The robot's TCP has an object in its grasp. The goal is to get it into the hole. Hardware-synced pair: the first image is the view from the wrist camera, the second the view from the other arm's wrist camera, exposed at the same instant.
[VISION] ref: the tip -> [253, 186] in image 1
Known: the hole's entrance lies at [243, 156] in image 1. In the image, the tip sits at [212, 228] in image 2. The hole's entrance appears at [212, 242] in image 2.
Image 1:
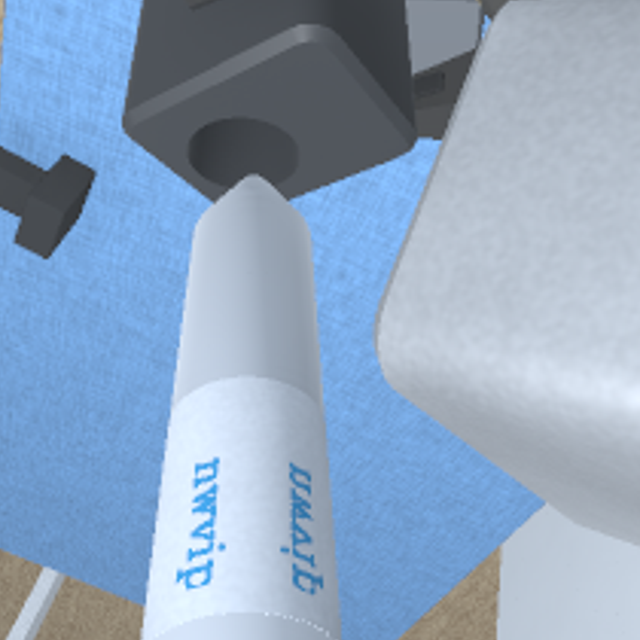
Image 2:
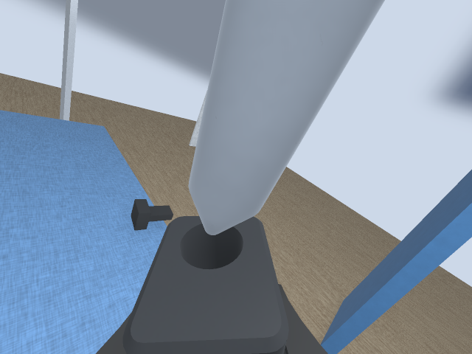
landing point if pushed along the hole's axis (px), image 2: [213, 249]
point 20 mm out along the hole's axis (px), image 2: [209, 184]
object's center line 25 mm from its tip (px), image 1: [251, 283]
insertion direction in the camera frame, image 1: [0.00, -0.85, 0.53]
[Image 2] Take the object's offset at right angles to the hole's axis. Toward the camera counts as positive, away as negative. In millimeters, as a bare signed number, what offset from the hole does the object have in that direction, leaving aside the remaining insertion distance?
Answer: 3.0
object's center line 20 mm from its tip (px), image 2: [233, 174]
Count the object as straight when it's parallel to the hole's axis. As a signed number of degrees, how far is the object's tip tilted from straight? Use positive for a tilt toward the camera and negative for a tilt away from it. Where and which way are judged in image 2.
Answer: -15°
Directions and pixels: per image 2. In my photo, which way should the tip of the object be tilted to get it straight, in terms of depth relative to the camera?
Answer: Toward the camera
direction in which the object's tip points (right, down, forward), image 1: [-0.05, -0.60, 0.80]
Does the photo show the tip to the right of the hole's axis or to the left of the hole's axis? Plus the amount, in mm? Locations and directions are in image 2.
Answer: 0.3 mm right
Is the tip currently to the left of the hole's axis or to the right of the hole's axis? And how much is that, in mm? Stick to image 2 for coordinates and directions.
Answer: 0.3 mm right
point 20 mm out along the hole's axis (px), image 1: [237, 255]
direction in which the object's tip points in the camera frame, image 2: [-0.30, 0.74, 0.61]
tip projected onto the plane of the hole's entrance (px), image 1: [255, 148]
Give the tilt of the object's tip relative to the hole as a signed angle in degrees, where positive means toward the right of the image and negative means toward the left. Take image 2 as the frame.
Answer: -14°
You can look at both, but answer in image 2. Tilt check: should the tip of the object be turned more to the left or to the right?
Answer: right
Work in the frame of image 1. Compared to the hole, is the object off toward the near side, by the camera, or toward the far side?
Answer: Toward the near side, 2.3 mm.
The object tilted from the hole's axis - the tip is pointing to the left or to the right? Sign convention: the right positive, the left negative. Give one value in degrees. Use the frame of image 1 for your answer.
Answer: -1
